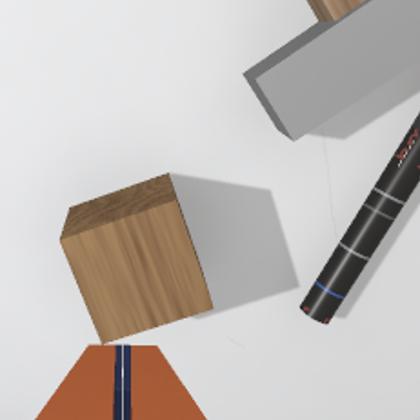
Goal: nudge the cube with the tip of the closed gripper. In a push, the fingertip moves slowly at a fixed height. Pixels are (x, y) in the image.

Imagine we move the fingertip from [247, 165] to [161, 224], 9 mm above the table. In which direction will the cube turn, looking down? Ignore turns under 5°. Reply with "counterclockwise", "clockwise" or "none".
none
